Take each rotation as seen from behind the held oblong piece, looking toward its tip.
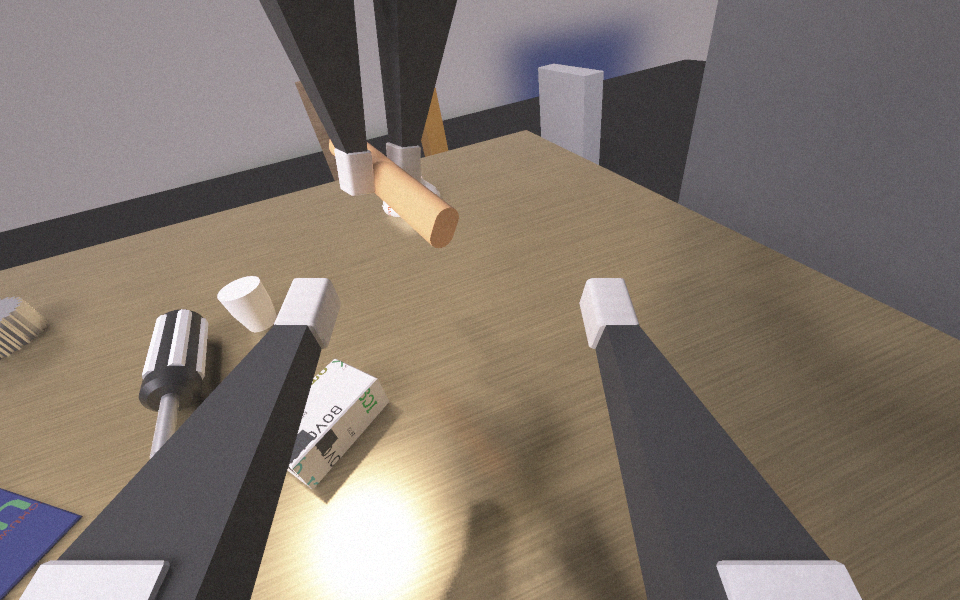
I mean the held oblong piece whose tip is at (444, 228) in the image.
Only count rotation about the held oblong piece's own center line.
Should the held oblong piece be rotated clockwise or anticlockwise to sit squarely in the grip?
Clockwise
